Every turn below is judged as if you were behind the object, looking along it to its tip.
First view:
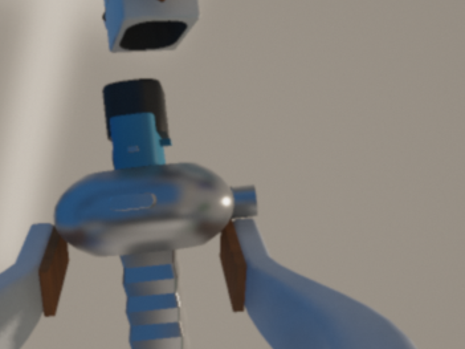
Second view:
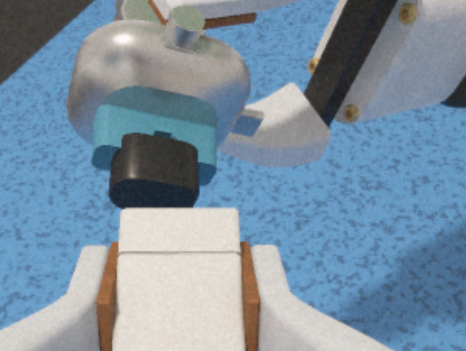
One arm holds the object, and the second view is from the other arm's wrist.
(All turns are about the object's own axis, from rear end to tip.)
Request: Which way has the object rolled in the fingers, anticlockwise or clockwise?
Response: Anticlockwise
